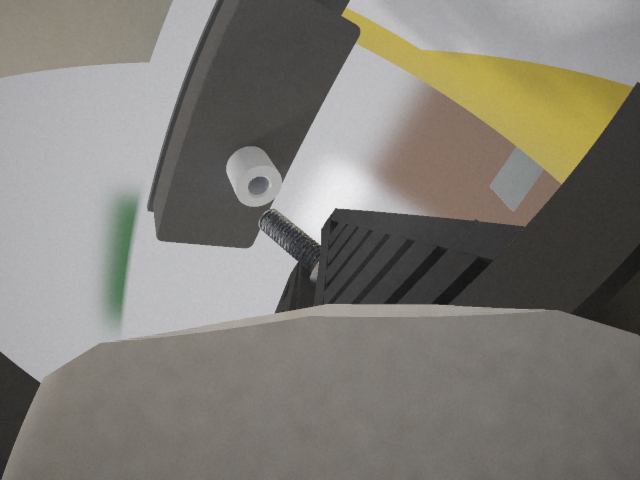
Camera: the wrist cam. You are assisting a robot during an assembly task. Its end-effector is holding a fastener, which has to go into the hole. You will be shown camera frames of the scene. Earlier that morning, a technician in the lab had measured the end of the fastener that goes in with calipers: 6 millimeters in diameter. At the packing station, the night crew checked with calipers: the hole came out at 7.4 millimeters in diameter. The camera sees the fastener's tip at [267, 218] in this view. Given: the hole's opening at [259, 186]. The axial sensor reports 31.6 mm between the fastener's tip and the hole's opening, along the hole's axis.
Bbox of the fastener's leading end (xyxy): [258, 208, 277, 229]
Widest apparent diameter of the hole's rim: 22 px
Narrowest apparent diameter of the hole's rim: 17 px
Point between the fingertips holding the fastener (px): [319, 247]
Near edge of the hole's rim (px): [255, 179]
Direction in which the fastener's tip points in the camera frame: [-0.70, -0.56, 0.44]
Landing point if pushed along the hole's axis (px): [235, 155]
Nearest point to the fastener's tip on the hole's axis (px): [295, 251]
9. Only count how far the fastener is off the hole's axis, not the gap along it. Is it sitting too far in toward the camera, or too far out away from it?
Too far in toward the camera
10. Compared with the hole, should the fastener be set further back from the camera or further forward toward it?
Further back
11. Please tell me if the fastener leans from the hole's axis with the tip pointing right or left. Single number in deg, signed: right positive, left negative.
-18
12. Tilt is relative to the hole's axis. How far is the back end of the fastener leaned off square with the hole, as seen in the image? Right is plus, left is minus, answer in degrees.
18°
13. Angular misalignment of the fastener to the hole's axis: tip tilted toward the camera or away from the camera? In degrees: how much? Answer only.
Toward, 10 deg
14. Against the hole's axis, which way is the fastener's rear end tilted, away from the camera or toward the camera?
Away
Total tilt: 20 deg
